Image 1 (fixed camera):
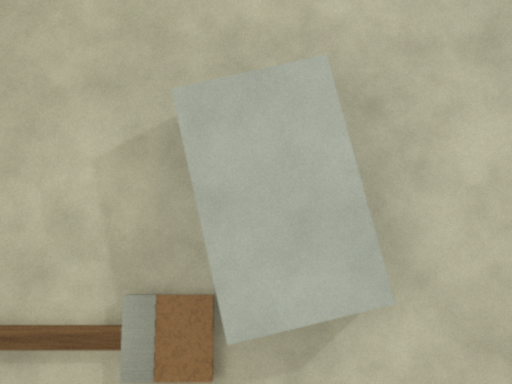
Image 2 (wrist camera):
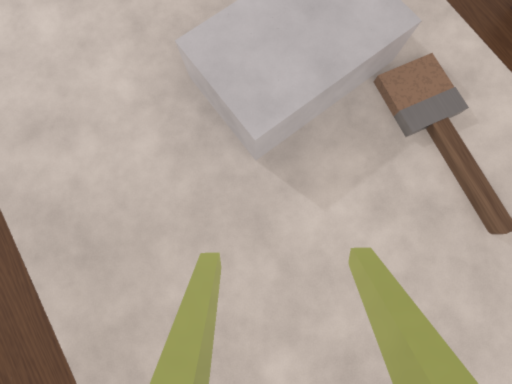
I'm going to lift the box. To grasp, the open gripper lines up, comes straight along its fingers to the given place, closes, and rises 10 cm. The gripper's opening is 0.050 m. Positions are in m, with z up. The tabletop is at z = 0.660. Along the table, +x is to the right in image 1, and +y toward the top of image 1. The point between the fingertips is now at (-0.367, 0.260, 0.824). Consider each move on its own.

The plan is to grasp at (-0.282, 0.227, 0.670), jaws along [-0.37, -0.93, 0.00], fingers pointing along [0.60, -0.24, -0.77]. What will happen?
It slips out as the fingers close.

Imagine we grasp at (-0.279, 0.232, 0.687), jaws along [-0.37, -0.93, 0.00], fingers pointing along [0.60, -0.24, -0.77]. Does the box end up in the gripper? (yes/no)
no
